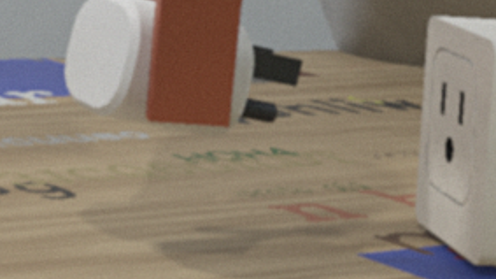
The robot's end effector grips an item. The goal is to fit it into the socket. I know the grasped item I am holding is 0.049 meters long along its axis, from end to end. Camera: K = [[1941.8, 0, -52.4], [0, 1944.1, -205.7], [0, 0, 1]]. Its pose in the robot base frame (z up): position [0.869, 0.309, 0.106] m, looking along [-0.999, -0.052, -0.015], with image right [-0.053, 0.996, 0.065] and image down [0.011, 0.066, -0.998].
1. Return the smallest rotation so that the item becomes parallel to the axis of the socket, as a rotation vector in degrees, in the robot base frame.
[10, 1, -18]
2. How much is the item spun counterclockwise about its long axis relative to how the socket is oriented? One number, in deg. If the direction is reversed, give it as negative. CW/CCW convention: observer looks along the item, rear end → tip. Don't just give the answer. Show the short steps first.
Across its tip, its midline runs from (270, 123) to (287, 54)
Matched to the socket, that would run from (271, 123) to (287, 54)
So it's rolled about 0°
=> 0
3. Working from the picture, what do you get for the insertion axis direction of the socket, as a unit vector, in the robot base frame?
[-0.13, 0.99, 0.00]
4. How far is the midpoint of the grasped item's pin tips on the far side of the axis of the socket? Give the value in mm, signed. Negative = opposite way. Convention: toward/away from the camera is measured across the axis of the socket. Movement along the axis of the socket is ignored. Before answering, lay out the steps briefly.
Tip at (279, 89), socket at (450, 124)
Gap along the axis ≈ 42.0 mm
Pushed straight in, it lands at (453, 98)
Its miss has a component of 2.6 px closer to the camera
Scale that way ≈ 1.44 px/mm
Offset = 2.6 / 1.44 = 1.8 mm
=> -1.8
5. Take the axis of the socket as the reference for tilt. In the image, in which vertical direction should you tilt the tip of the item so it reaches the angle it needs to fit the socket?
Up
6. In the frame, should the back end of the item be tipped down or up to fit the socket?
down
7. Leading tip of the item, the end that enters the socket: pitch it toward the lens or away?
Toward the lens
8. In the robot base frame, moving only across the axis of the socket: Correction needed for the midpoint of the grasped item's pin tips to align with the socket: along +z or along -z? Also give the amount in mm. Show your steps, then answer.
Move down in the image ≈ 6.2 mm, along [0.16, 0.02, -0.99]
Move farther from the camera ≈ 1.8 mm, along [-0.98, -0.13, -0.16]
z: 6.2 × -0.99 + 1.8 × -0.16 = -6.4 mm
=> 6.4 mm -z
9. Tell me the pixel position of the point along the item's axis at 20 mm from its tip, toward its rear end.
(207, 74)
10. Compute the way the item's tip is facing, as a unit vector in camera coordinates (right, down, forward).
[0.89, 0.23, 0.38]
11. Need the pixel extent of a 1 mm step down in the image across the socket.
4.3
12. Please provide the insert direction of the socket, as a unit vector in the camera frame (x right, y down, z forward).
[1.00, 0.06, 0.08]
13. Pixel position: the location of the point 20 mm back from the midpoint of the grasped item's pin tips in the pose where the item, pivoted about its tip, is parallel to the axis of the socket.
(195, 84)
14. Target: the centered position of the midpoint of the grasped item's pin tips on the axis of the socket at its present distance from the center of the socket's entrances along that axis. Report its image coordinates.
(276, 115)
